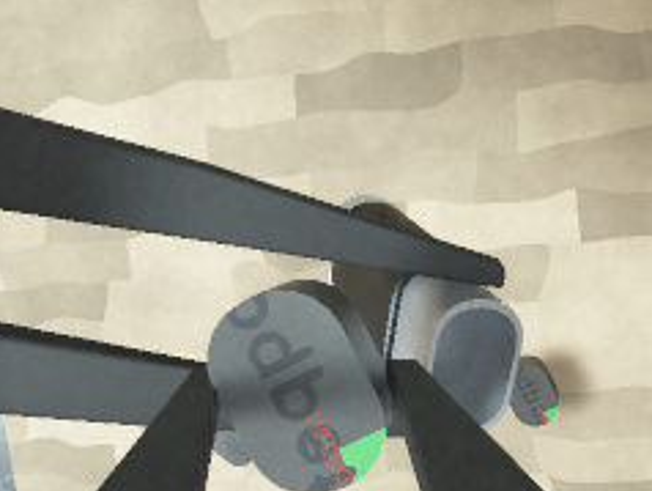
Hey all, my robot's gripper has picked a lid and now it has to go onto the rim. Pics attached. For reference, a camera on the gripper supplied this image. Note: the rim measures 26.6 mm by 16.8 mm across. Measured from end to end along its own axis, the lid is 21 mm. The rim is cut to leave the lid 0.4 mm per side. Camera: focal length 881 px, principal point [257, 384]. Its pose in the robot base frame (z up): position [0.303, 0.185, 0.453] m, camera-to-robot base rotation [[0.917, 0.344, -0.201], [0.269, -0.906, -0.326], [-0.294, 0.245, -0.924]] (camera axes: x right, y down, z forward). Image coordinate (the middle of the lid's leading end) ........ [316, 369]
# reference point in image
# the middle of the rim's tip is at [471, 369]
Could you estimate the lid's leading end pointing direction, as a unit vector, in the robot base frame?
[-0.06, -0.08, -0.99]
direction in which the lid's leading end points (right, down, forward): [0.22, -0.19, 0.96]
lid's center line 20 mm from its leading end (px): [296, 393]
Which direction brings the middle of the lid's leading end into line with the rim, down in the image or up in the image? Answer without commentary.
down
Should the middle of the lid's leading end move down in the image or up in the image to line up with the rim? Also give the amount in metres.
down, 0.0033 m
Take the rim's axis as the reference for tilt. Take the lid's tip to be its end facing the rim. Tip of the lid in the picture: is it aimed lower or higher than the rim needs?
lower
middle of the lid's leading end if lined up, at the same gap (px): [483, 382]
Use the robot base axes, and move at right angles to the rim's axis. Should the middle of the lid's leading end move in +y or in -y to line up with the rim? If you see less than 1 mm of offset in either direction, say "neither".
+y
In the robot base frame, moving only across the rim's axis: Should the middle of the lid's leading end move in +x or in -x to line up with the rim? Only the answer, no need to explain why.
+x
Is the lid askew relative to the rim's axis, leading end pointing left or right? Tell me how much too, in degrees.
right, 17°
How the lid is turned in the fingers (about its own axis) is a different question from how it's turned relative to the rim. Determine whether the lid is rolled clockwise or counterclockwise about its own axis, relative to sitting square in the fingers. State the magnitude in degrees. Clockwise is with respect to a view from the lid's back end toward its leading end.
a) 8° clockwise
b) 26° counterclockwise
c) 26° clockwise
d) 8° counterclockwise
b
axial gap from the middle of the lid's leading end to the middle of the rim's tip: 0.0064 m
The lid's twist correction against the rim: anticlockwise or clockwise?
The twist correction is clockwise.
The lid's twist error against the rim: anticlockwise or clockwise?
The twist error is anticlockwise.
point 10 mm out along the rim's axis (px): [489, 390]
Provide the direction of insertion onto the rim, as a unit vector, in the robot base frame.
[-0.39, 0.00, -0.92]
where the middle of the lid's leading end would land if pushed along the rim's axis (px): [311, 357]
